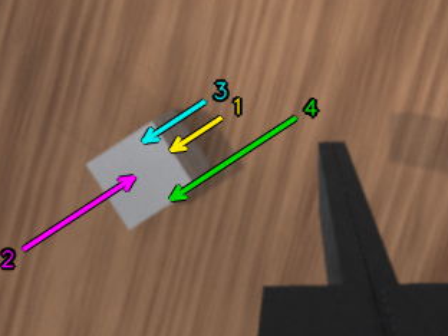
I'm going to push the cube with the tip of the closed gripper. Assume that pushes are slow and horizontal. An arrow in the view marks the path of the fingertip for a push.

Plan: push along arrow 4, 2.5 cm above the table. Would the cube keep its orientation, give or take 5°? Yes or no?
No
